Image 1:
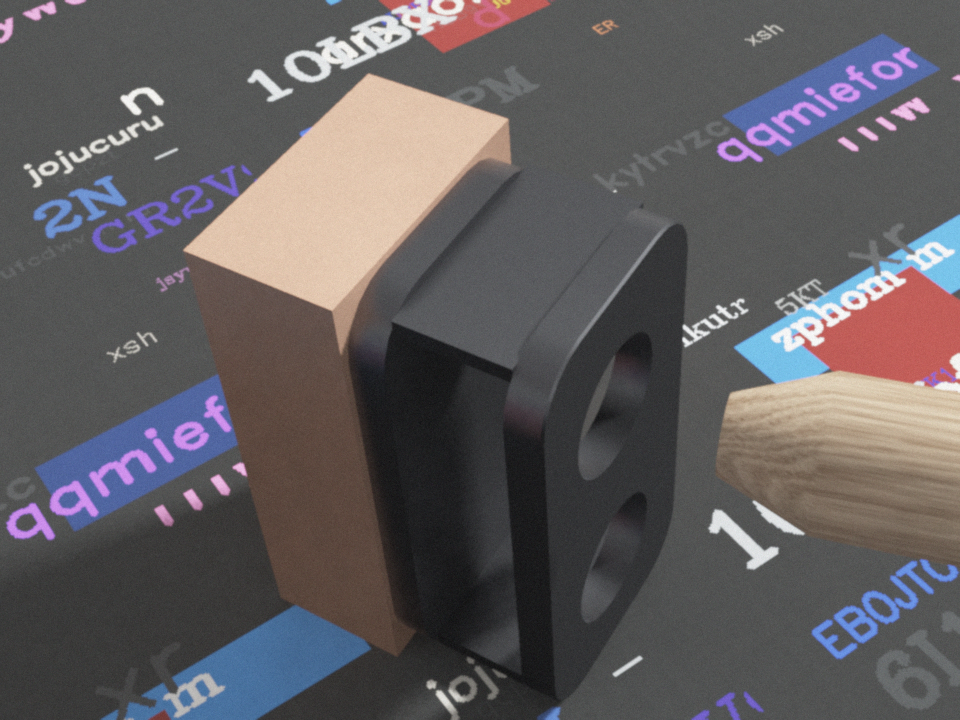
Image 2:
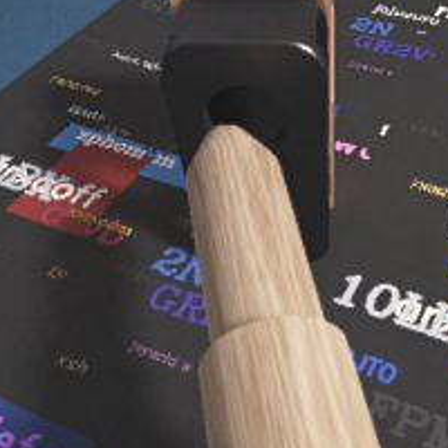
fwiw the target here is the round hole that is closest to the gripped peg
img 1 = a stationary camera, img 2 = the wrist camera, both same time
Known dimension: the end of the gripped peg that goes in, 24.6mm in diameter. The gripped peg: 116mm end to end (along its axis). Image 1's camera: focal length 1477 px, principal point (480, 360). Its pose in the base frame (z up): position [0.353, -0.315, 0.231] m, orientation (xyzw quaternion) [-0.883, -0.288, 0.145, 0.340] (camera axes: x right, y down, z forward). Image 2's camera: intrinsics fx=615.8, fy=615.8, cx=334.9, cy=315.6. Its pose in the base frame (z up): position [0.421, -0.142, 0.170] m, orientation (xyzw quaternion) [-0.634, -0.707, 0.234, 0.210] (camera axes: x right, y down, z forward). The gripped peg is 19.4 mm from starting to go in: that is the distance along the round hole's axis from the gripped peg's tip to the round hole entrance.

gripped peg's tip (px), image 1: (723, 434)
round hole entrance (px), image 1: (616, 406)
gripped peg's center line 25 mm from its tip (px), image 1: (896, 467)
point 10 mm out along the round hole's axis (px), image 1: (673, 429)
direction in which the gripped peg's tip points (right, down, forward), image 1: [-0.95, -0.18, 0.25]
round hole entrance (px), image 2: (246, 122)
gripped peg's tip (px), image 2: (226, 144)
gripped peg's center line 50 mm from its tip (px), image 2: (256, 280)
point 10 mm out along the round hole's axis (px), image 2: (243, 143)
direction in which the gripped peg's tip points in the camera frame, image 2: [-0.24, -0.78, 0.58]
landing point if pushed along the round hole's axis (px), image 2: (233, 102)
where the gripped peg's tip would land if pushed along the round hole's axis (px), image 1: (608, 388)
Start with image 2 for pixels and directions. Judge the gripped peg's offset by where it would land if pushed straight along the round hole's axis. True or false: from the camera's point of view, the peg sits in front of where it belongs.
True
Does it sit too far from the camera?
No.
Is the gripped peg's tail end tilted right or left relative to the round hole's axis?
right
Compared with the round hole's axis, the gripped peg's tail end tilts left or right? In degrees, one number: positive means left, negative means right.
-13
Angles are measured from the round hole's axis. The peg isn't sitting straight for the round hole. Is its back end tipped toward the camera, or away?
Toward
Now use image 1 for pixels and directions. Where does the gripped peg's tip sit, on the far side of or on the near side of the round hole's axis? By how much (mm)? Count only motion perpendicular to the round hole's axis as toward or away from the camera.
near side, 7.2 mm
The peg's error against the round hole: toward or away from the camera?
Toward
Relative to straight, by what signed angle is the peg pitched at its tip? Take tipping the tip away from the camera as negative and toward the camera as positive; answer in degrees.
+9°
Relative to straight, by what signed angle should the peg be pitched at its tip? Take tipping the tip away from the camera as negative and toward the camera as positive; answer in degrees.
-9°
